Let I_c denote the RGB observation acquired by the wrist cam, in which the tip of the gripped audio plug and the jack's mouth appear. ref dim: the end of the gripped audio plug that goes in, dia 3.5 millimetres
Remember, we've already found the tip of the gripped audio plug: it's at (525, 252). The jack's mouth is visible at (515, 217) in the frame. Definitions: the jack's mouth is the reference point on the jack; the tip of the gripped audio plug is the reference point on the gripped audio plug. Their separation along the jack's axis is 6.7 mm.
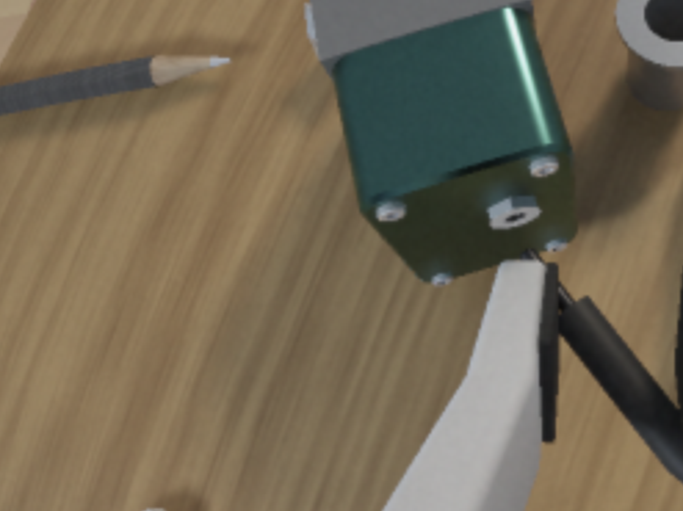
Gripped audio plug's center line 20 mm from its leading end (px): (590, 335)
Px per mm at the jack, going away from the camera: 1.7
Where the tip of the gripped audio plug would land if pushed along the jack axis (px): (516, 219)
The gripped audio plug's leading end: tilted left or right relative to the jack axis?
Left
